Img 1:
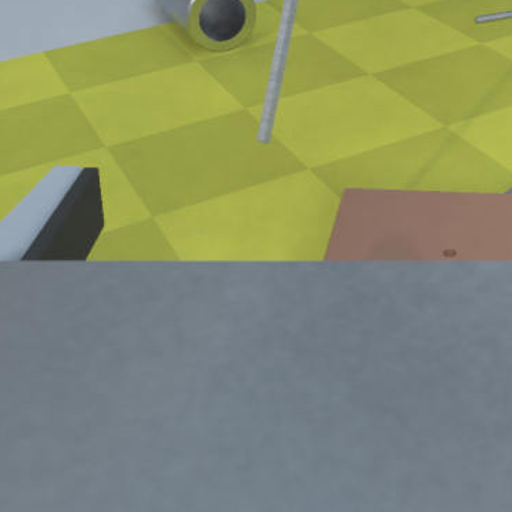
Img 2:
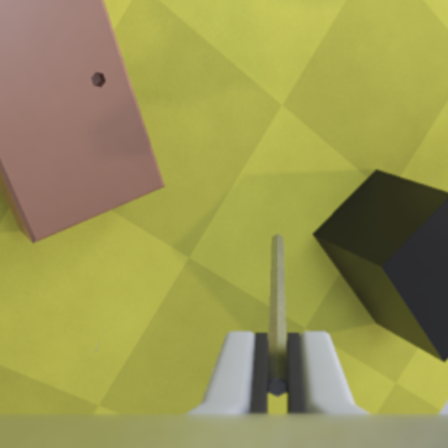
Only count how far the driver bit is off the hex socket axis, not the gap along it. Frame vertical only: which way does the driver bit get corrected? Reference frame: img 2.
Toward the top

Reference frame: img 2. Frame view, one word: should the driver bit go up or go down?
up

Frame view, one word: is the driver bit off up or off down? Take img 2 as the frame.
down

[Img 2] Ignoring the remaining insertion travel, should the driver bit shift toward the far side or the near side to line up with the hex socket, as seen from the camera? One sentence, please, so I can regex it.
It should shift toward the near side.

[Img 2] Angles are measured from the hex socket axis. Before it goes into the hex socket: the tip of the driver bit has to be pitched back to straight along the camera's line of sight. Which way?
Toward the lens

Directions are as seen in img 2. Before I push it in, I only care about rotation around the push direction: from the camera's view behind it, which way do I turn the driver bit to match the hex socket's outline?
Counterclockwise

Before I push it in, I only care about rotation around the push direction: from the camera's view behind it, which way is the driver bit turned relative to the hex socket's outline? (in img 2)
Clockwise

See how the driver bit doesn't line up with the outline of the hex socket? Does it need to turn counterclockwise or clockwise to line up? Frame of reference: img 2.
counterclockwise
